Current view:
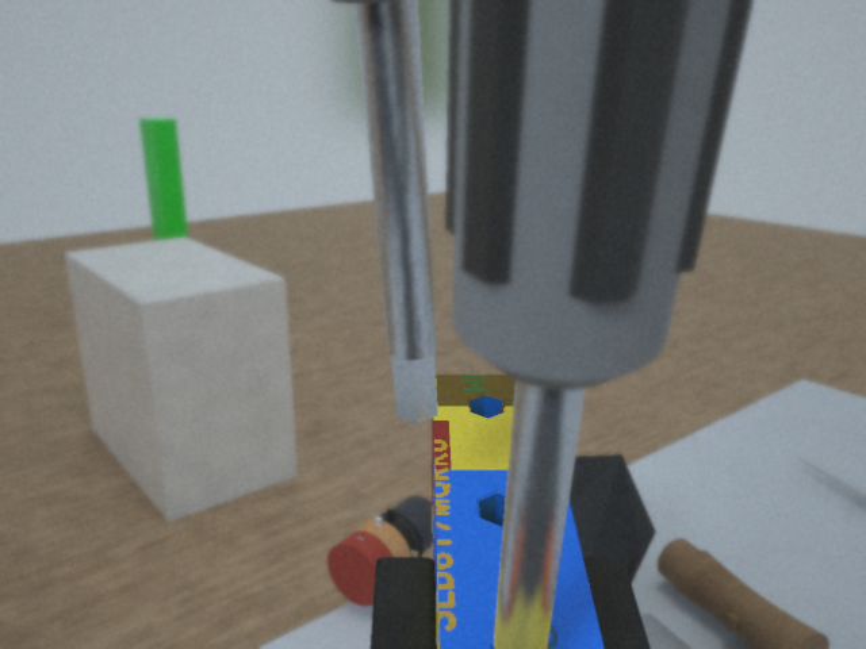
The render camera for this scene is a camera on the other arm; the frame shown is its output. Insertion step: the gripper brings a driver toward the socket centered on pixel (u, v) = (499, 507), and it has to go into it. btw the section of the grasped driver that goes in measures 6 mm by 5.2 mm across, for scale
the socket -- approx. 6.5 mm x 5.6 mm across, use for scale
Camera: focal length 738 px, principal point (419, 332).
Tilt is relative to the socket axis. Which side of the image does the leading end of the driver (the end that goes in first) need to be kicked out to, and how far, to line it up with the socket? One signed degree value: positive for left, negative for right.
3°
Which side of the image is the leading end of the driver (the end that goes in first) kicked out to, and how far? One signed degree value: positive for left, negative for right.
-3°
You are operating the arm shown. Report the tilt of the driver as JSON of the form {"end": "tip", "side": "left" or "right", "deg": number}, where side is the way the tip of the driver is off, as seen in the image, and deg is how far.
{"end": "tip", "side": "right", "deg": 3}
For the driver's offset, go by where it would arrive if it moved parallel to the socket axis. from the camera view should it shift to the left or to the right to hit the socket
to the right
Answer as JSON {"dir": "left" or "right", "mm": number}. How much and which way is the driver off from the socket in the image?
{"dir": "left", "mm": 11.5}
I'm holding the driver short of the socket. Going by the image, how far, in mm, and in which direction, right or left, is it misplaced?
11.5 mm, left
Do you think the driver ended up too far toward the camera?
Yes
